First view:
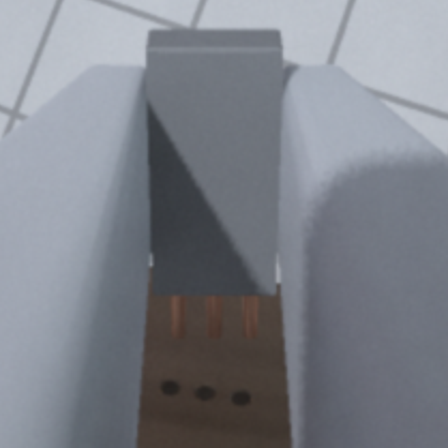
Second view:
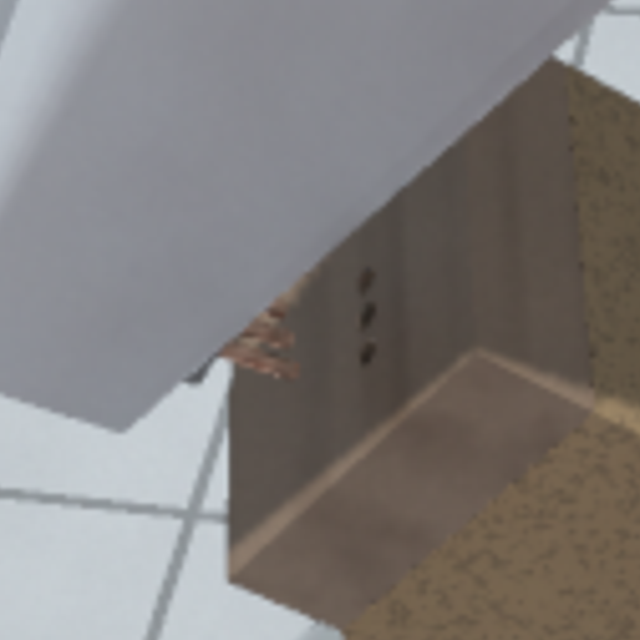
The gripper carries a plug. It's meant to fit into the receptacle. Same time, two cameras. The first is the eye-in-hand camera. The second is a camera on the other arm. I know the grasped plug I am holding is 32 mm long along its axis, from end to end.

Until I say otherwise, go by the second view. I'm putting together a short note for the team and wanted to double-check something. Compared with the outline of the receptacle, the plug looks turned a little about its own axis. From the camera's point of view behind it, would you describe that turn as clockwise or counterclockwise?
Counterclockwise
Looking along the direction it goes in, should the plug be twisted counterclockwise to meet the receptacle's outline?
No.
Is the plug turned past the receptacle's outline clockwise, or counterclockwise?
counterclockwise
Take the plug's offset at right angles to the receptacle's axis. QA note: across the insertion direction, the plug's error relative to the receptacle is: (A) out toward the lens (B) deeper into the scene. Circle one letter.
B
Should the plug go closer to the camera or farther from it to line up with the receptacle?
Closer
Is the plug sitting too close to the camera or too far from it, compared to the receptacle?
Too far
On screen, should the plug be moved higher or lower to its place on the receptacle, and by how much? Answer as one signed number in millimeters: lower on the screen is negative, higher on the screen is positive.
+3.9 mm
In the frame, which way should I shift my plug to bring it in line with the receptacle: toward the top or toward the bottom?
top
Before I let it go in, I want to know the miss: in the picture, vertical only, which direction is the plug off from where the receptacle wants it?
Down
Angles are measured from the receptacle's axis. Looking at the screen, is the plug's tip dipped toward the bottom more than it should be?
No
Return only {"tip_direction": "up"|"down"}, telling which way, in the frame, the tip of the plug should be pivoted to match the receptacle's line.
{"tip_direction": "down"}
